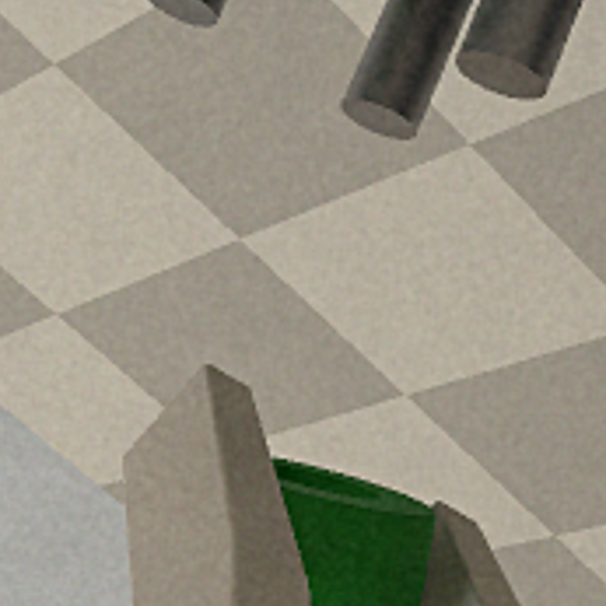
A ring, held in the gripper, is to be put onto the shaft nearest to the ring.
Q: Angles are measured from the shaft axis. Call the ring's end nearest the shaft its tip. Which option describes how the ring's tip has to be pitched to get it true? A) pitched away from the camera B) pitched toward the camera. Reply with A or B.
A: A
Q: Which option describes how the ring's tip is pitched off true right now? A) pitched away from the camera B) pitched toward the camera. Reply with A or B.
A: B
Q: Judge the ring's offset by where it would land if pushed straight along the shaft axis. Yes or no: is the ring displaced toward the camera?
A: No
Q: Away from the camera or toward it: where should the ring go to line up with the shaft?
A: Toward it
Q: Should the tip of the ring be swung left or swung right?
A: It should be swung right.
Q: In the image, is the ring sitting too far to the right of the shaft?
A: No
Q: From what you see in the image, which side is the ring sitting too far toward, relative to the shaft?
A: The left
